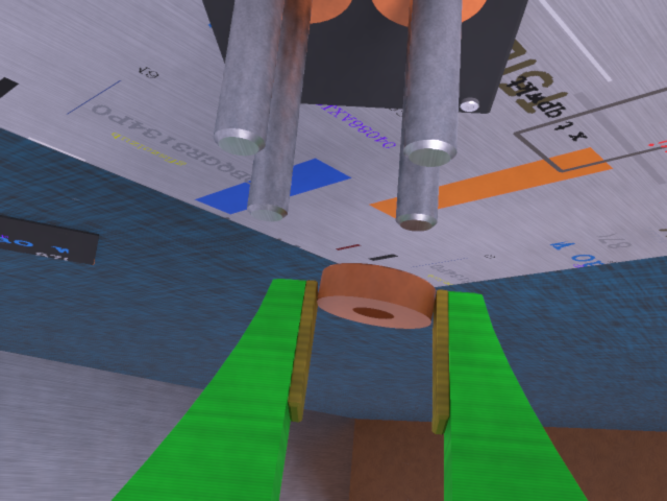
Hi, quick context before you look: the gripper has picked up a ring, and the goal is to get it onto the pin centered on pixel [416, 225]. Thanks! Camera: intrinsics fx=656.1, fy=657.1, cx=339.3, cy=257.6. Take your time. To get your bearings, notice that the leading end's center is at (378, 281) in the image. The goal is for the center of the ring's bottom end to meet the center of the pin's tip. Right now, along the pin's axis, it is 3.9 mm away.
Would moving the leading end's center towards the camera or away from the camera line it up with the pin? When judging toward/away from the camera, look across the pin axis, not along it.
towards
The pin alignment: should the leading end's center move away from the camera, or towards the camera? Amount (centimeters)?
1.74 cm towards
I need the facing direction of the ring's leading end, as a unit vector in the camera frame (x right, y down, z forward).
[0.19, -0.94, 0.29]
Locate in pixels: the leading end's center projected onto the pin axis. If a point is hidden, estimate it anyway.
(414, 251)
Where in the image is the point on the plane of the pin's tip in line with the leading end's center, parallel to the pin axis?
(380, 259)
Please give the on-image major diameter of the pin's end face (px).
32
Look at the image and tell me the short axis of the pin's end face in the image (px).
11
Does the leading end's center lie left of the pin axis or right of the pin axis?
left
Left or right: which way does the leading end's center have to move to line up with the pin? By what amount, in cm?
0.53 cm right
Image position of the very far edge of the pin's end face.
(415, 231)
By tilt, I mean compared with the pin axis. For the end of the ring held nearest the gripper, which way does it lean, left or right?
left
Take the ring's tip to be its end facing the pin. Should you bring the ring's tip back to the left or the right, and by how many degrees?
The left, 6°
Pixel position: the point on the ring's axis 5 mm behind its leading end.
(373, 309)
